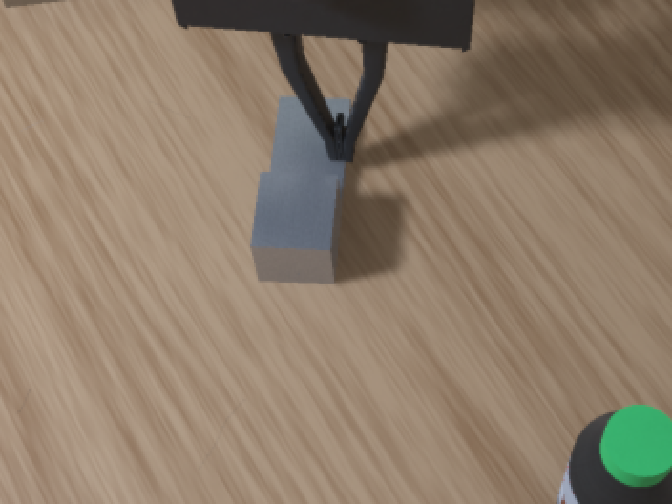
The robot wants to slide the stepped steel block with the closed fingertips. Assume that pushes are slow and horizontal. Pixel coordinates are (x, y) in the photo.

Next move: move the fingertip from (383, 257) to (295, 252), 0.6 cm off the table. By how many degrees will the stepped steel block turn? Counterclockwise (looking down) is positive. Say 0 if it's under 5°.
-29
